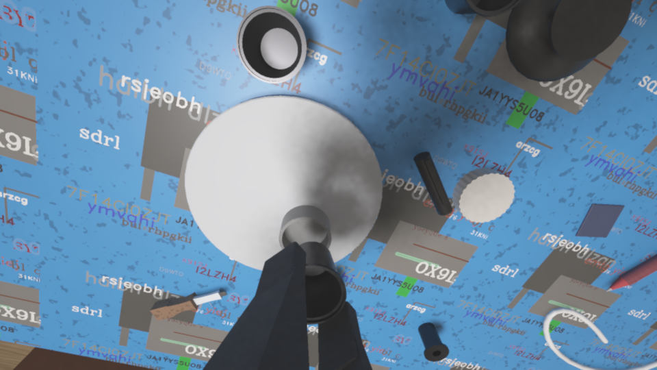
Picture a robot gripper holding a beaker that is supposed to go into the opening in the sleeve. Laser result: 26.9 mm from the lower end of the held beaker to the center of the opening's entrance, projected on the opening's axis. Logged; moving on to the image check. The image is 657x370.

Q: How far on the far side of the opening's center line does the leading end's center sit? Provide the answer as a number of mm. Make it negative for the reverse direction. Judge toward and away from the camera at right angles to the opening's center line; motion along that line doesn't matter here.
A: -4.4

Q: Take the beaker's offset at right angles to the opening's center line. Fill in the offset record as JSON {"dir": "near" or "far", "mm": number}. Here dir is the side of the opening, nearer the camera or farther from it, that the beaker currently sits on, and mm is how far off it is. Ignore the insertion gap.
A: {"dir": "near", "mm": 4.4}

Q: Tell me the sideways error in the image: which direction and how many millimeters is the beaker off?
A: Right, 4.9 mm

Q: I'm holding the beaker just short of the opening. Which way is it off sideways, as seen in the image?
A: Right.

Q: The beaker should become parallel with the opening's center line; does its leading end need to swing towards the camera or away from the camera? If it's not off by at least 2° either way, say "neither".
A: Towards

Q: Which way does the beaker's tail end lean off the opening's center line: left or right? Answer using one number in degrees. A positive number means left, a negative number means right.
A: 0
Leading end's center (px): (311, 259)
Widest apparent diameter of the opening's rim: 46 px
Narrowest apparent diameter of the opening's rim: 38 px
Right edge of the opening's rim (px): (328, 240)
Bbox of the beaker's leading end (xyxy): [291, 241, 331, 276]
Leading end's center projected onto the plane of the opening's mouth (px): (312, 235)
